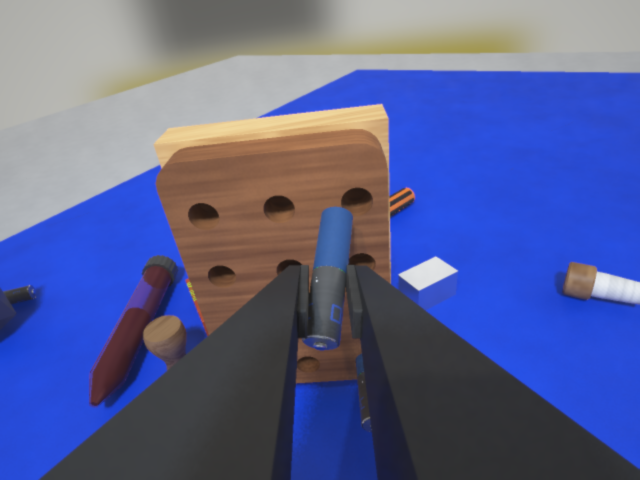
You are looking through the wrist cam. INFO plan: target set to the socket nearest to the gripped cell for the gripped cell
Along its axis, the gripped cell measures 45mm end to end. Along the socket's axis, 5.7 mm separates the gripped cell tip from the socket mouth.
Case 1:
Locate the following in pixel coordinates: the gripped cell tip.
[337, 215]

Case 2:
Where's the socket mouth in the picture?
[356, 202]

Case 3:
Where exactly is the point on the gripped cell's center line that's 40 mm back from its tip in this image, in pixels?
[322, 330]

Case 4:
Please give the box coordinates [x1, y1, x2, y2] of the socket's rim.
[340, 187, 373, 216]

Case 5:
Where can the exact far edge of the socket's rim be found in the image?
[358, 215]

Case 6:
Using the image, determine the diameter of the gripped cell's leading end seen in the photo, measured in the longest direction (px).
30 px

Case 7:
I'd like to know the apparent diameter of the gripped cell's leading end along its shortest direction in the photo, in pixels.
18 px

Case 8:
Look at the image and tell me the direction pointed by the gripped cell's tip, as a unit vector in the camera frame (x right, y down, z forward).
[0.13, -0.84, 0.53]

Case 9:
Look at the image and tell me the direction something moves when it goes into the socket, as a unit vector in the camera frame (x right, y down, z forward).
[0.01, -0.56, 0.83]

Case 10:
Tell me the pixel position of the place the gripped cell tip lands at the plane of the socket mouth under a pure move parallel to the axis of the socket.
[336, 207]

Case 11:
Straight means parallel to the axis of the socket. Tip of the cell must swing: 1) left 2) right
1

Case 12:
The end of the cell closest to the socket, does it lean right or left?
It leans right.

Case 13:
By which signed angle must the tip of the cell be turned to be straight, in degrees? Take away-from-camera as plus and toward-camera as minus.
+23°

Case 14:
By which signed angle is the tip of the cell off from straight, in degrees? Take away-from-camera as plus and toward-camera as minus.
-23°

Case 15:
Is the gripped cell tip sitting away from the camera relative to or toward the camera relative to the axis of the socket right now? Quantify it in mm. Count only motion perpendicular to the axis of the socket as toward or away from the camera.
Away, 1.1 mm
